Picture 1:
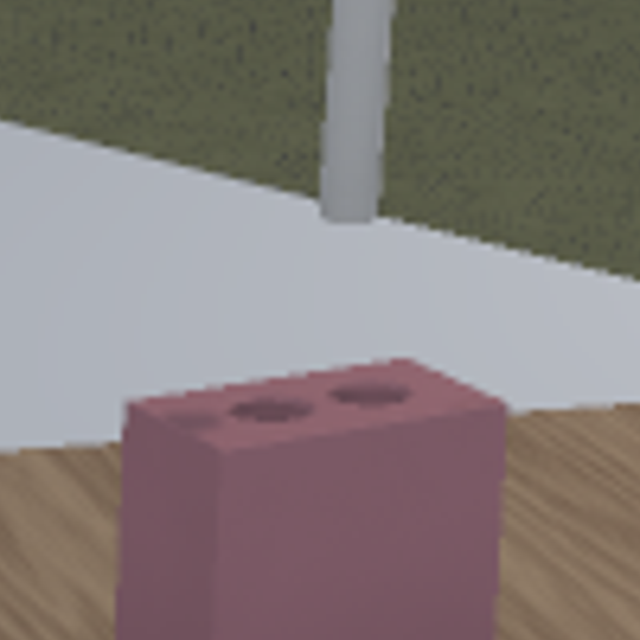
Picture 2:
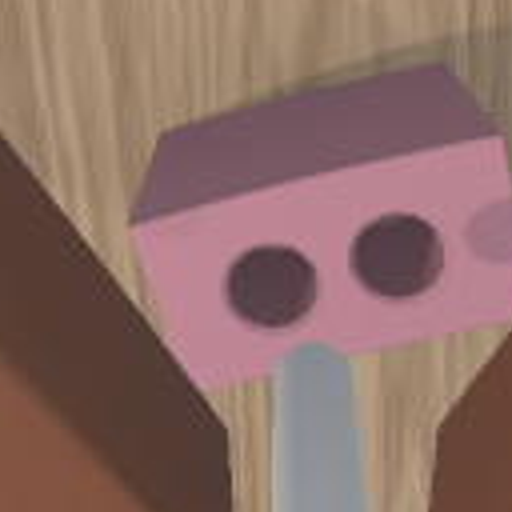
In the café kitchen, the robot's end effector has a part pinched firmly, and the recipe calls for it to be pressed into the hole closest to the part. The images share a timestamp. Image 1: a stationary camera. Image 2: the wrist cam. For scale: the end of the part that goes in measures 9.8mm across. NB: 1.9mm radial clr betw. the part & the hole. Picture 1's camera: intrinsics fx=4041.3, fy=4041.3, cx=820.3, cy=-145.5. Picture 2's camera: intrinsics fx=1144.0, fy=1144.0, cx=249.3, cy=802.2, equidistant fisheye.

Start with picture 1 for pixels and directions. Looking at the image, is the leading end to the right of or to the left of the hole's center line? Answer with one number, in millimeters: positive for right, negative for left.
-4.6
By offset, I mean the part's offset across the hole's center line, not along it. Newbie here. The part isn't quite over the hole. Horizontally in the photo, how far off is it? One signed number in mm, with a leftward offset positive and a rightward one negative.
+4.6 mm
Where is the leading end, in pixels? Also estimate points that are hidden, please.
[347, 217]
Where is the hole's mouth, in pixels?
[367, 391]
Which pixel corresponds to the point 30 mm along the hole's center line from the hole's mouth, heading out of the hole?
[375, 217]
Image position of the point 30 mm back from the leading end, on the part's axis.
[360, 42]
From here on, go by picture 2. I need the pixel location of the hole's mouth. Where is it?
[273, 289]
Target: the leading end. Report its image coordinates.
[312, 373]
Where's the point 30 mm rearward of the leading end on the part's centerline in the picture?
[318, 486]
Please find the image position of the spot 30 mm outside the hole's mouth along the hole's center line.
[273, 373]
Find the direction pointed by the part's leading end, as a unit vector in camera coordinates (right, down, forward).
[0.03, -0.71, 0.71]
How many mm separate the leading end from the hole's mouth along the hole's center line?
30.3 mm
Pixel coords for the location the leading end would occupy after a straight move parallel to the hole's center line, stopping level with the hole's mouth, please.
[306, 288]
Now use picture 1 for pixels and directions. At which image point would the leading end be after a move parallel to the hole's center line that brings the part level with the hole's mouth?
[339, 393]
